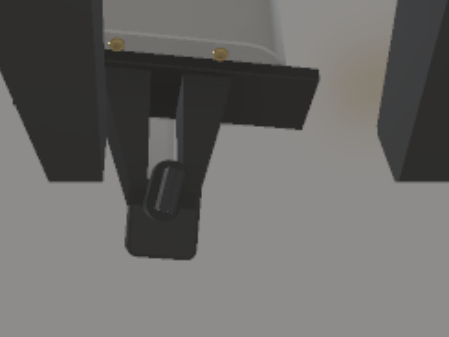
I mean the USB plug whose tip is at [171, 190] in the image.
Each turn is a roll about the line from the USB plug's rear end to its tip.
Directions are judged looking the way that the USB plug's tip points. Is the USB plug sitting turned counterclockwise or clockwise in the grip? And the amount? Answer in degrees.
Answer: 10 degrees counterclockwise
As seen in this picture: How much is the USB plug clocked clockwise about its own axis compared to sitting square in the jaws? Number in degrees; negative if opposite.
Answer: +10
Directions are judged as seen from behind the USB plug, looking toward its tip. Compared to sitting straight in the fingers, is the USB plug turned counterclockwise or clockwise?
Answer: counterclockwise
